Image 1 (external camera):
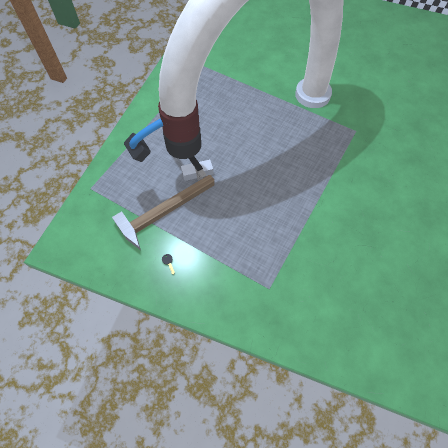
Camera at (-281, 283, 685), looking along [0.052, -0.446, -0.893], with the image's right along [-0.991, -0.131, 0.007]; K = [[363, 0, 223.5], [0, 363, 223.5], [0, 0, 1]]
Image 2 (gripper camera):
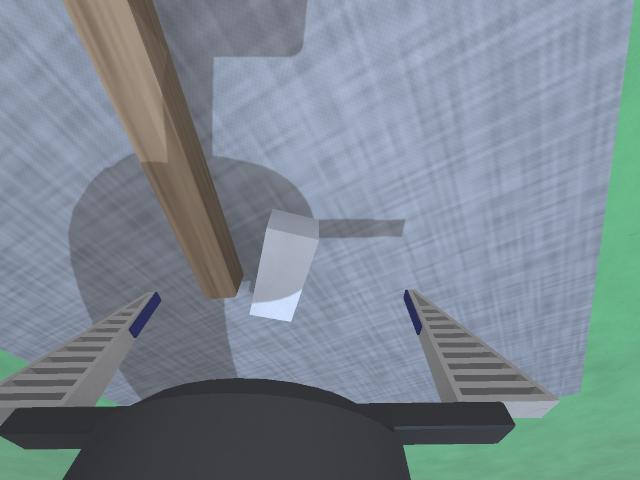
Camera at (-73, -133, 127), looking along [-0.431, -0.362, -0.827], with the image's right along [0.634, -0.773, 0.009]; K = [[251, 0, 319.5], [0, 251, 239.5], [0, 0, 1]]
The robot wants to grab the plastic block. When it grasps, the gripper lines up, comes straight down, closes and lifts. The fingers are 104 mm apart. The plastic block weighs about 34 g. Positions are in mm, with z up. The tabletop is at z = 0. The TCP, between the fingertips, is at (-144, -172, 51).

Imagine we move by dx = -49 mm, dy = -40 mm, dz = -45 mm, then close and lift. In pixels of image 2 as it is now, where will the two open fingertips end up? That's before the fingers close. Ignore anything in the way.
(223, 311) and (369, 310)

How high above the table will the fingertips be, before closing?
7 mm

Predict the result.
The fingers miss it, and close on air.
